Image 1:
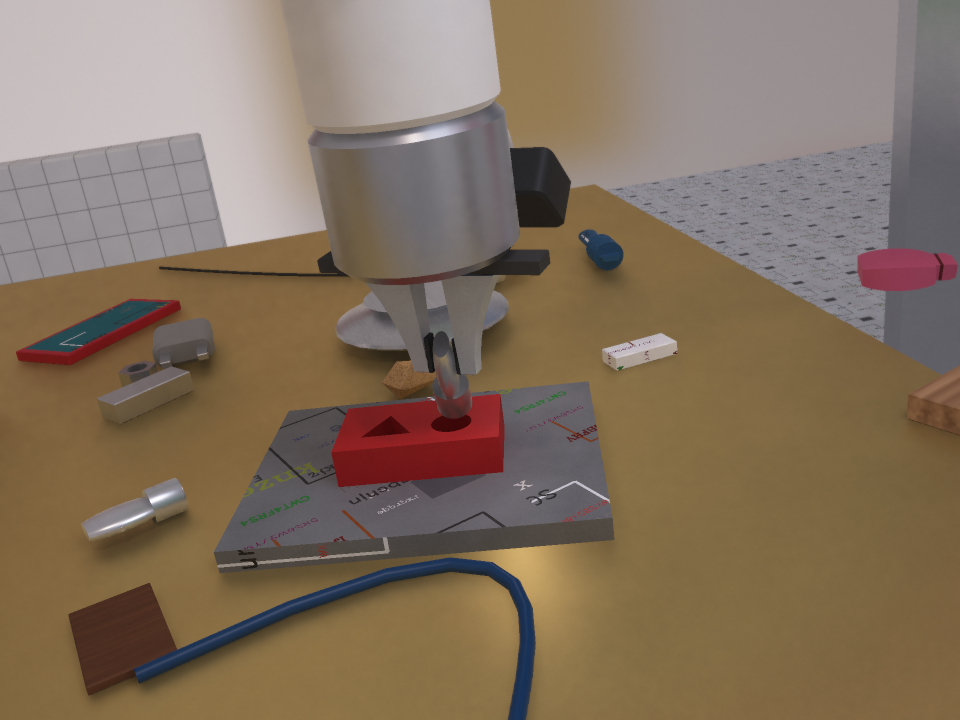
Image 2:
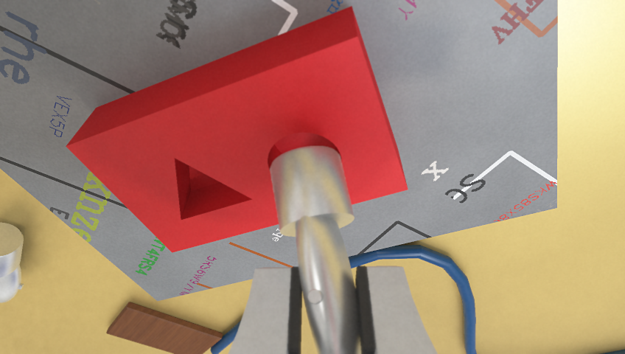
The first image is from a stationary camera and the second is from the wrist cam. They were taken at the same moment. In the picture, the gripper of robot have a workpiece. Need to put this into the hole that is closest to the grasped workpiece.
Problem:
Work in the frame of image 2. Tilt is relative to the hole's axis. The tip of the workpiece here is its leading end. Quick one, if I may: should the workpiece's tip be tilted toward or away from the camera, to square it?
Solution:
Away
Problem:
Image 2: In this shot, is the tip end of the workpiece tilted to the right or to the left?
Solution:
It's tilted to the left.
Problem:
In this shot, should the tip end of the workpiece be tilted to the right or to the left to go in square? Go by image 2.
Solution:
It should be tilted to the right.
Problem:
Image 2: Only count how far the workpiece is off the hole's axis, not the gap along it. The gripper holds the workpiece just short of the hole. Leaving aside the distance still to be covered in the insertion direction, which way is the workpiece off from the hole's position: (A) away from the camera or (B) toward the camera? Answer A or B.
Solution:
B
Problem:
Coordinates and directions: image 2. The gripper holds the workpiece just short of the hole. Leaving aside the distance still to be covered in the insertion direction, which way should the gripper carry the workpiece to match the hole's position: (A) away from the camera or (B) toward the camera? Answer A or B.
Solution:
A
